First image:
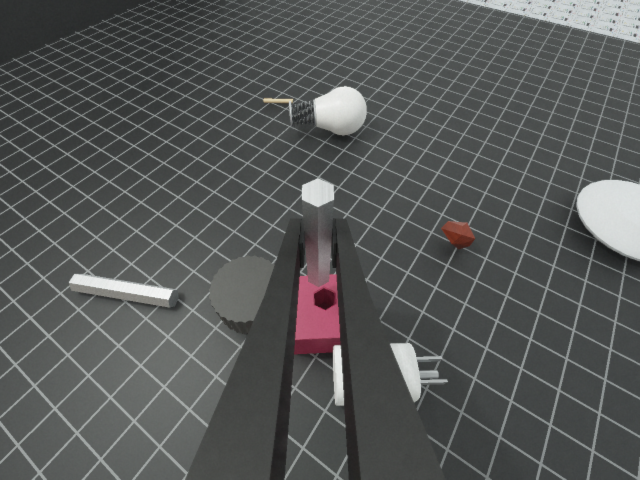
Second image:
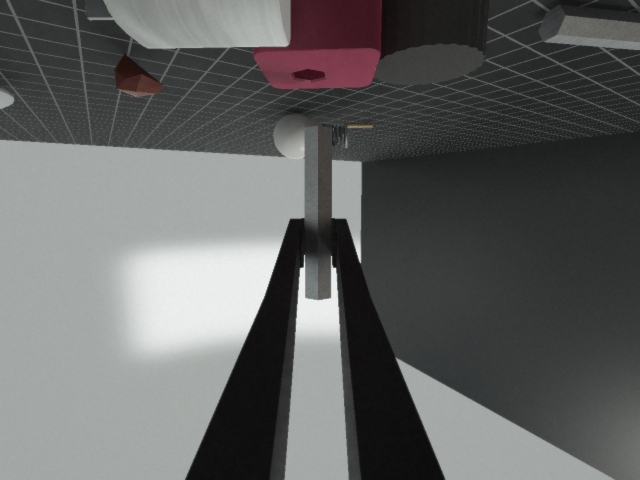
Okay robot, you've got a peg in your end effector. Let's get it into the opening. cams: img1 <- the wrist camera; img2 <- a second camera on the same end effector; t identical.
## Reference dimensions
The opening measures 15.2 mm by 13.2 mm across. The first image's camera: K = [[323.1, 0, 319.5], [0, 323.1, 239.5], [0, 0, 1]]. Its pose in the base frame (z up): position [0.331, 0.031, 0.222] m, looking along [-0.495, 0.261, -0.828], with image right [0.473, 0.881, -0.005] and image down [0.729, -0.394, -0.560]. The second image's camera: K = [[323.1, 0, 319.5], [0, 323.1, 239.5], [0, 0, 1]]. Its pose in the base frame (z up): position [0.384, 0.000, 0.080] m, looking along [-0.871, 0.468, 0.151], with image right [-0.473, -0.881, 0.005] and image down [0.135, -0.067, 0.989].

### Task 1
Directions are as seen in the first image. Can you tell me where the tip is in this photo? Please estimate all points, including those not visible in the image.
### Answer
[318, 276]
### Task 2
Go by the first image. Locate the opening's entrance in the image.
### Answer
[324, 298]
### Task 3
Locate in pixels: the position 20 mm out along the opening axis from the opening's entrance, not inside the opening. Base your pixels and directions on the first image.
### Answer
[324, 284]
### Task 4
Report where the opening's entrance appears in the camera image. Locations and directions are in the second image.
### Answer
[309, 76]
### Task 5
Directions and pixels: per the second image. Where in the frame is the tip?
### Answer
[318, 129]
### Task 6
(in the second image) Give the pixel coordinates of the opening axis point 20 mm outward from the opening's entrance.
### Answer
[309, 125]
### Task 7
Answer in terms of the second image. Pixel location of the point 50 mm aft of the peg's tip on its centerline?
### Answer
[318, 240]
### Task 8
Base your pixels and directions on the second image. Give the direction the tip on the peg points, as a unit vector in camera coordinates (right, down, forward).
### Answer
[0.00, -0.99, -0.10]
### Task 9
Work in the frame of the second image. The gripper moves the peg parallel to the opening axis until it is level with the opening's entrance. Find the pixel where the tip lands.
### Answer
[317, 79]
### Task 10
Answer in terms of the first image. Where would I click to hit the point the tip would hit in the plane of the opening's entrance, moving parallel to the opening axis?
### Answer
[318, 291]
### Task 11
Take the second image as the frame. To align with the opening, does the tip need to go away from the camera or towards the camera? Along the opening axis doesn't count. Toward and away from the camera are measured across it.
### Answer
Towards
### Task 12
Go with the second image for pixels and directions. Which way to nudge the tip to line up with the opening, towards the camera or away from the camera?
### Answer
Towards
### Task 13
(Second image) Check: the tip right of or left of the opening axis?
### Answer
Right
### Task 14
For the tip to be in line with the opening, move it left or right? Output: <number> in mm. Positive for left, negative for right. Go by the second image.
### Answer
+3.7
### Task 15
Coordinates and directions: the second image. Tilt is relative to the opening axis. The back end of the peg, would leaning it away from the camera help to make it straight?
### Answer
Yes
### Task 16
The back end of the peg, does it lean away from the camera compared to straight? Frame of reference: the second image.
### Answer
No
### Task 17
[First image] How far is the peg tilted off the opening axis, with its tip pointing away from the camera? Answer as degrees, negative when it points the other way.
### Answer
+3
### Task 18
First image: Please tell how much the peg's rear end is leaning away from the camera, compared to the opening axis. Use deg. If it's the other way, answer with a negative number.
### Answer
-3
